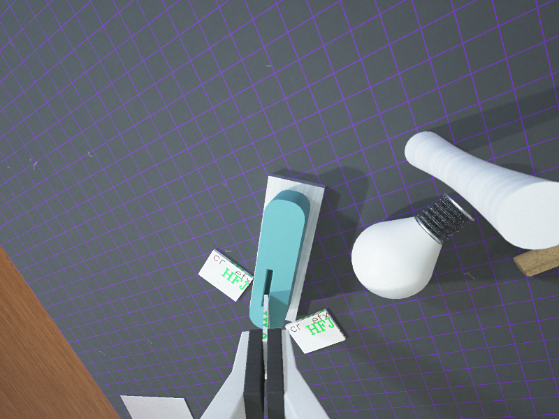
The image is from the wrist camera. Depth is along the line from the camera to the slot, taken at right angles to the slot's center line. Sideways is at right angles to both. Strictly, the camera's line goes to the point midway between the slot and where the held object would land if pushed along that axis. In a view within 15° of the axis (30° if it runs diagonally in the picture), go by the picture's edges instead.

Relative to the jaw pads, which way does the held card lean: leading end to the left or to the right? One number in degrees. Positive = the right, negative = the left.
0

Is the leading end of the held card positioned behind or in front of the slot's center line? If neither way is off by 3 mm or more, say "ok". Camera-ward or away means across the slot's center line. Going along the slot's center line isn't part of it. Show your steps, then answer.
Leading end at x=267, y=311, slot at x=267, y=289
Gap along the axis ≈ 0.8 mm
Pushed straight in, it lands at x=267, y=310
Its miss has a component of 19.1 px away from the viewer
Scale that way ≈ 1.42 px/mm
Offset = 19.1 / 1.42 = 13.5 mm
Answer: Behind

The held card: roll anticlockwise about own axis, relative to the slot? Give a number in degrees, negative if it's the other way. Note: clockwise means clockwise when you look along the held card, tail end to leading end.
11

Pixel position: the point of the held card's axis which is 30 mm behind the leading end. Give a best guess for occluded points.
x=266, y=356

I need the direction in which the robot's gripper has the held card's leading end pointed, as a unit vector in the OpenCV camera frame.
[-0.03, -0.35, 0.94]

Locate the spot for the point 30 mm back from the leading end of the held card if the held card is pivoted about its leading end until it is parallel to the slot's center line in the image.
x=248, y=353
